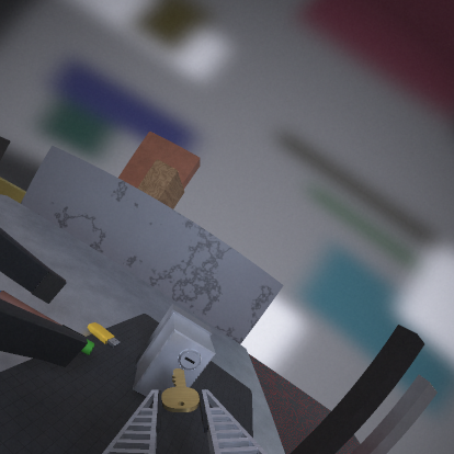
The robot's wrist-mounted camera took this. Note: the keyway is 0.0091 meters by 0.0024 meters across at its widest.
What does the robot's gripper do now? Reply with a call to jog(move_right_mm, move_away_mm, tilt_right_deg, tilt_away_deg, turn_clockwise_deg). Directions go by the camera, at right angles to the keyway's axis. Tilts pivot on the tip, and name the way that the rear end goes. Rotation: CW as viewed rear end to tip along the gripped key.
jog(9.9, 6.0, -1, -1, 32)

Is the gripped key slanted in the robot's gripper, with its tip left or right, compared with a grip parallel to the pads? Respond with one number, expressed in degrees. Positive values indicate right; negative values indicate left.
-1

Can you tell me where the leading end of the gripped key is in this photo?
[177, 369]

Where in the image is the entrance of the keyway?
[189, 360]

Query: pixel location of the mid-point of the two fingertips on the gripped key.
[180, 392]

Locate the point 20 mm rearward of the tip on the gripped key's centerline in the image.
[179, 384]

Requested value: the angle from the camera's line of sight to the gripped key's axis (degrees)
30

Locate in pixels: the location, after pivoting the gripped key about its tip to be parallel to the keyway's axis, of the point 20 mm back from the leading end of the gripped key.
[178, 384]

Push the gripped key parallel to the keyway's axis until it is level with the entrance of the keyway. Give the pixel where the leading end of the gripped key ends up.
[176, 355]
